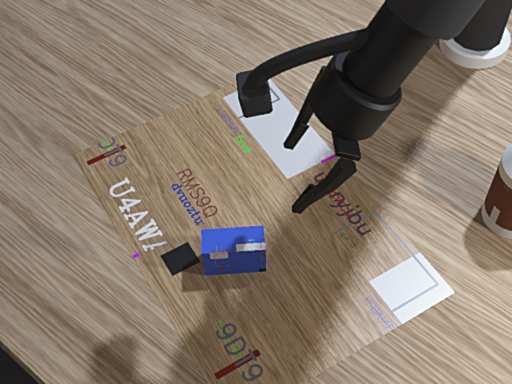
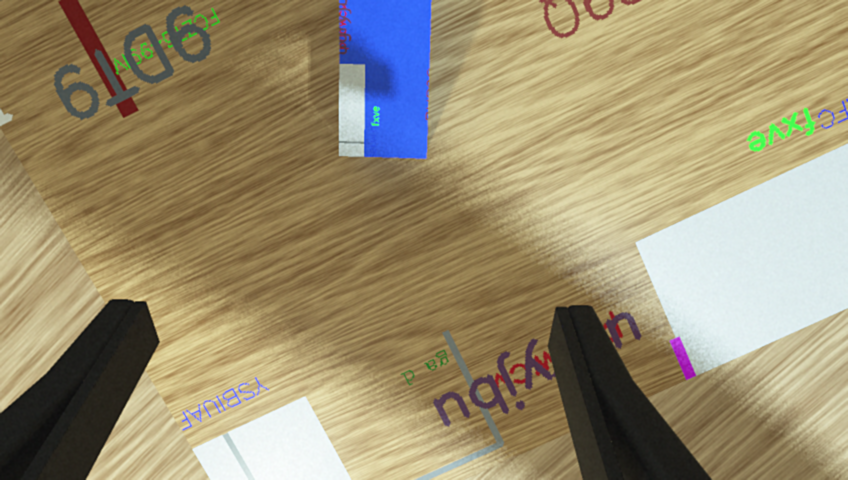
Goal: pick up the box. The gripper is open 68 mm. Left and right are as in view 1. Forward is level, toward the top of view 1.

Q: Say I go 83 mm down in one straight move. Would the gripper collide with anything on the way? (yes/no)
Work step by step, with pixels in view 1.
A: Path of the gripper's tip: (291, 177) to (290, 226)
Height above the table: 145 mm to 61 mm
Nothing is in the way.
Answer: no
